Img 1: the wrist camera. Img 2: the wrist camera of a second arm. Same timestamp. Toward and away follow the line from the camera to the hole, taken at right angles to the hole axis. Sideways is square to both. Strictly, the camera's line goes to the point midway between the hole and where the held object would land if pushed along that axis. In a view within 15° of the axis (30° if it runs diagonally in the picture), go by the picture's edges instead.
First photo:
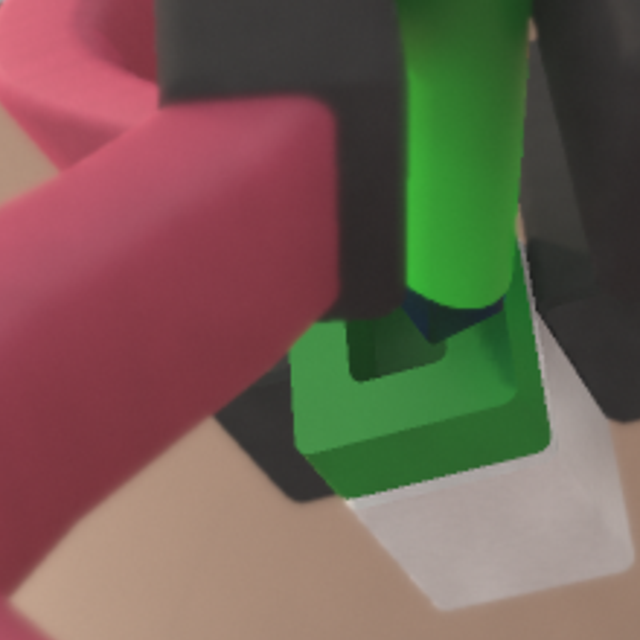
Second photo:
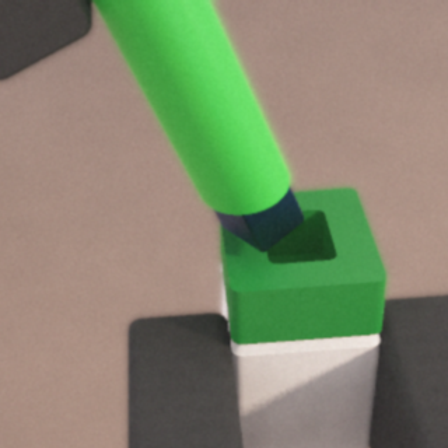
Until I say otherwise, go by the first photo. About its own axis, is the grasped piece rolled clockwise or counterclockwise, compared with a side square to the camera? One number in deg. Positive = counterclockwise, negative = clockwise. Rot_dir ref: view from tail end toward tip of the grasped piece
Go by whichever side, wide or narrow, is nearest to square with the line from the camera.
34
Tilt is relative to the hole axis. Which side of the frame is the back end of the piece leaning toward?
Right
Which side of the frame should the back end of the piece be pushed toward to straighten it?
Left
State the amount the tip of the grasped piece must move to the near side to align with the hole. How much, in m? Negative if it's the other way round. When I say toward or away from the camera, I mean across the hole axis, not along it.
-0.0014
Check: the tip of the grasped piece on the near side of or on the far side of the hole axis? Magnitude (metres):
0.0014 m to the near side
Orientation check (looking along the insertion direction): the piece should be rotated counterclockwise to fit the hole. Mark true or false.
False
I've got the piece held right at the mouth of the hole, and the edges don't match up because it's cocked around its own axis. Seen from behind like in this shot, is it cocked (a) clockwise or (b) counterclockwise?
b
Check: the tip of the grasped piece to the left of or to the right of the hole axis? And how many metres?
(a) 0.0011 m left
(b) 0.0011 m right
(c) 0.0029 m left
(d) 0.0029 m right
d
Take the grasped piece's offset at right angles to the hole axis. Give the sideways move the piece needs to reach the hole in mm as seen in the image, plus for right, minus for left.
-2.9 mm
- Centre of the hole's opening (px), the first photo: [392, 309]
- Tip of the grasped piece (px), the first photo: [432, 284]
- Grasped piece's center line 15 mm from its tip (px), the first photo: [437, 118]
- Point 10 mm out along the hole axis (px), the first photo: [327, 222]
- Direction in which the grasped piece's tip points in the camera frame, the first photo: [0.08, 0.74, 0.66]
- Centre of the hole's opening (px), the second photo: [297, 235]
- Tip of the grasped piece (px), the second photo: [263, 223]
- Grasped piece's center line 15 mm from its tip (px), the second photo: [195, 89]
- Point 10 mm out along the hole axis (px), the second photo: [300, 138]
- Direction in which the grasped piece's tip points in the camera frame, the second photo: [0.45, 0.63, 0.64]
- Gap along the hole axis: 0.0015 m
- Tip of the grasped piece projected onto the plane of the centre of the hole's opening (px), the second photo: [263, 237]
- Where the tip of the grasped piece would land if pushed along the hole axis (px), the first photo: [442, 297]
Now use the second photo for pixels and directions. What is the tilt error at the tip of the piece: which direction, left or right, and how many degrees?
Right, 22°
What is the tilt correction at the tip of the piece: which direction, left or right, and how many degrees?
Left, 22°
